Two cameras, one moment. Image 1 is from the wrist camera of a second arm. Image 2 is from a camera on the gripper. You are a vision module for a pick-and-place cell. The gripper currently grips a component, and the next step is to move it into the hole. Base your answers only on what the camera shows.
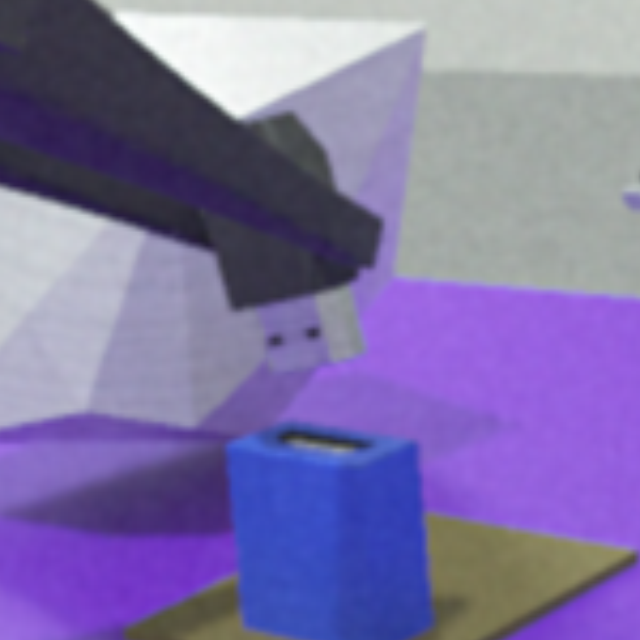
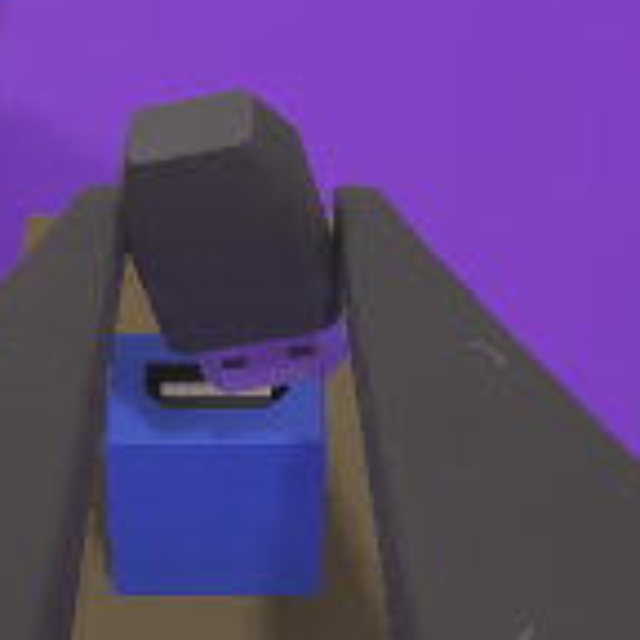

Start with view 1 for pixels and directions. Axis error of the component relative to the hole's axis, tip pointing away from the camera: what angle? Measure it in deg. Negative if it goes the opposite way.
-10.1
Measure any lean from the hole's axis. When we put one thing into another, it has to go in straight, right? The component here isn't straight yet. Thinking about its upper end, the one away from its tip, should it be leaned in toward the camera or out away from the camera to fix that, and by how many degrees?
In toward the camera, 10.1 degrees.
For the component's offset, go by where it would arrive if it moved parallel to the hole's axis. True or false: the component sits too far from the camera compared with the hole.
False
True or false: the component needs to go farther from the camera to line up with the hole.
True
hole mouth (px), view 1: (321, 441)
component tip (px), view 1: (315, 366)
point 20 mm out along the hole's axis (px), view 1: (309, 290)
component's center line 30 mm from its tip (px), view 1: (250, 132)
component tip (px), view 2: (278, 365)
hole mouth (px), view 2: (216, 384)
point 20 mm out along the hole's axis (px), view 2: (215, 247)
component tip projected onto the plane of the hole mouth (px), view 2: (276, 451)
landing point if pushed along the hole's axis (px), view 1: (323, 463)
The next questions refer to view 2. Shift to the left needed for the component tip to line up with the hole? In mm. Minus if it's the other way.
+6.0
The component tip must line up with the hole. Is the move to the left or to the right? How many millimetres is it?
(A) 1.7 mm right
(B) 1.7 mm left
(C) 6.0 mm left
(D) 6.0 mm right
C
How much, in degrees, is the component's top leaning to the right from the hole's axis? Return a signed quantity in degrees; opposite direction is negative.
-14.6
